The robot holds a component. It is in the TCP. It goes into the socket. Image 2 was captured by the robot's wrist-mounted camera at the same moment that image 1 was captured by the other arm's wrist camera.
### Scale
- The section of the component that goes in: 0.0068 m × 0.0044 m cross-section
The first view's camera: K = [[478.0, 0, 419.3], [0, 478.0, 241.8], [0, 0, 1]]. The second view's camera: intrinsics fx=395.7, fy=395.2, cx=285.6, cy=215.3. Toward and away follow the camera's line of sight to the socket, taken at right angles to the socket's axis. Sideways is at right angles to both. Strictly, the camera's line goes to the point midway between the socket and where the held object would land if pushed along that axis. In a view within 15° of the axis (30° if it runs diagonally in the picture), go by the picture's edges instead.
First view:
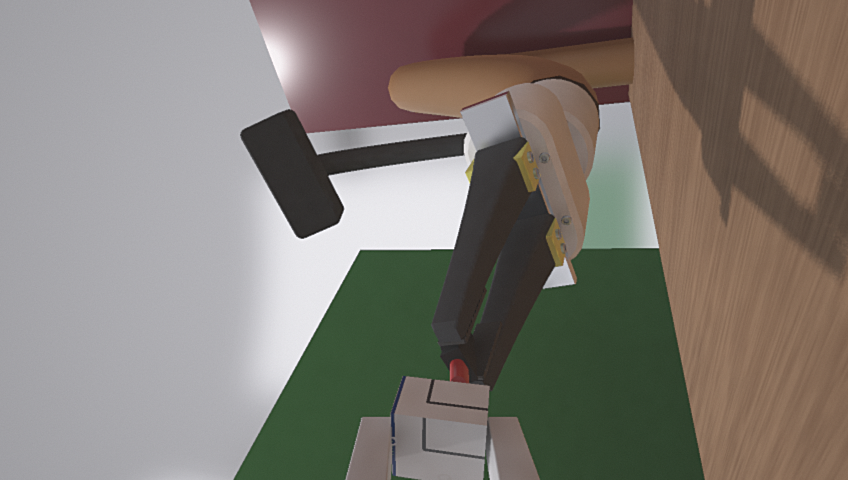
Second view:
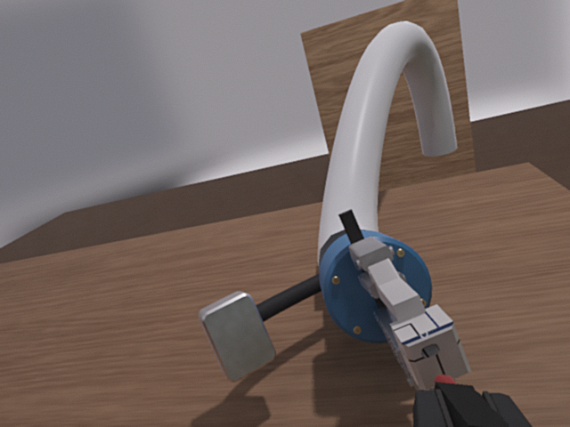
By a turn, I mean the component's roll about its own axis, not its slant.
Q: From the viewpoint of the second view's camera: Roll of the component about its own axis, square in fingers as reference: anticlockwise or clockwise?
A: clockwise

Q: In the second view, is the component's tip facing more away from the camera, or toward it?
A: away

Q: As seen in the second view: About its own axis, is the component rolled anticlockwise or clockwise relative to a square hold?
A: clockwise
